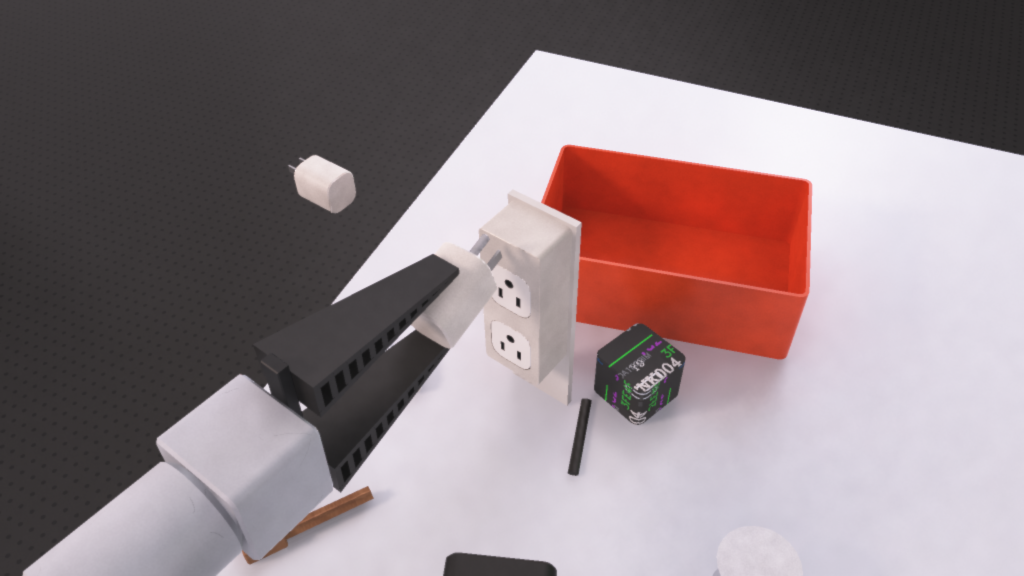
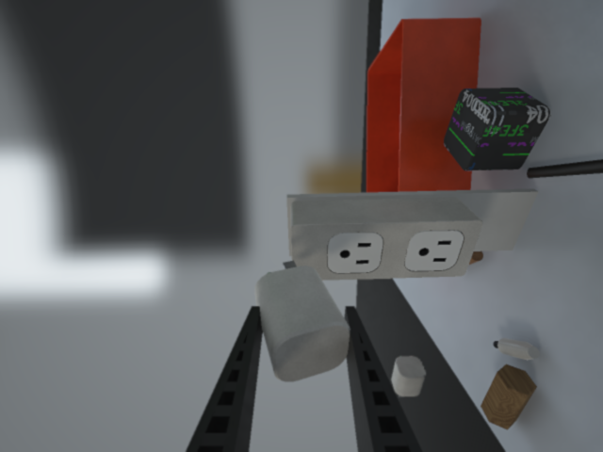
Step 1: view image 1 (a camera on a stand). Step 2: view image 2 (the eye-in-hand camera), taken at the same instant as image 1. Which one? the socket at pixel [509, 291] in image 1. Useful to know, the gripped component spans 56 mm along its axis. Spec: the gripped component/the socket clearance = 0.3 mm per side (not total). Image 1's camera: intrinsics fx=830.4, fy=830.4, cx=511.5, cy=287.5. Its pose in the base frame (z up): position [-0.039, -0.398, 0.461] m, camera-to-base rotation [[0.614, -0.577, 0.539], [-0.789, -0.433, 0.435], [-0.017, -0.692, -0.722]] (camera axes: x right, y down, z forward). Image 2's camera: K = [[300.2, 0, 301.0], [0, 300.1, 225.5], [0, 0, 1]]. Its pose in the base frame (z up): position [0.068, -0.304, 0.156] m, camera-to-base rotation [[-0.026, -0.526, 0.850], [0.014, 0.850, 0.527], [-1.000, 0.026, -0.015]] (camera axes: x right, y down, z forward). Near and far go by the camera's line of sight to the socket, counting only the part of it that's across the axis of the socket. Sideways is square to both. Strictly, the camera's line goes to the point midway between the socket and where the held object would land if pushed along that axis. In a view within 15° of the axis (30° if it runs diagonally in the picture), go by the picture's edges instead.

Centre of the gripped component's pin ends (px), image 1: [488, 242]
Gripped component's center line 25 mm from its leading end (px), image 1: [460, 279]
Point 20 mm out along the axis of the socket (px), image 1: [486, 312]
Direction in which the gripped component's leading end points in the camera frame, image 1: [0.57, -0.76, 0.32]
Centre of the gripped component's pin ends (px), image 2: [279, 272]
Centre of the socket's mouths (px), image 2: [354, 253]
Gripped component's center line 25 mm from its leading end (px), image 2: [292, 303]
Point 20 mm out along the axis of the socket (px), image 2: [361, 276]
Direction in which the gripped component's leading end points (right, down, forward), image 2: [-0.31, -0.48, 0.82]
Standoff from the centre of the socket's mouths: 11.7 mm
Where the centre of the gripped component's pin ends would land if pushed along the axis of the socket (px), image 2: [280, 259]
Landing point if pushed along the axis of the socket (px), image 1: [502, 230]
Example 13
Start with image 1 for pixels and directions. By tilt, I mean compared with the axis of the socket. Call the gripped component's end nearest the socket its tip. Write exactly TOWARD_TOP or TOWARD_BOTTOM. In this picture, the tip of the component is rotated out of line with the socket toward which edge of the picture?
TOWARD_TOP
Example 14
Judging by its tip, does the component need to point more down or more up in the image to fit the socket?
down
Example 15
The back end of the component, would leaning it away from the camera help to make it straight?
No
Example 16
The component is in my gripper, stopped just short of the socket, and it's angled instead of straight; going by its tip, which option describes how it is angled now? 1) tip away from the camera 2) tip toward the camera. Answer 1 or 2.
2
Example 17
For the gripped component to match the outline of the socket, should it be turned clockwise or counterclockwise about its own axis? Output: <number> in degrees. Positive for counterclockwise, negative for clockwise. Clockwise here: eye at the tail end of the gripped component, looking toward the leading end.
1
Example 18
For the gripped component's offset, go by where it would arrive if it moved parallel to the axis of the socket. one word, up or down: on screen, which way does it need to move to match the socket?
down
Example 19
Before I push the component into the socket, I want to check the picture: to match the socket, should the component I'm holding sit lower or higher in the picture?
lower
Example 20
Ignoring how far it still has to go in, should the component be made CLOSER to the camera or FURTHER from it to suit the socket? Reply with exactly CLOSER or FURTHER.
FURTHER
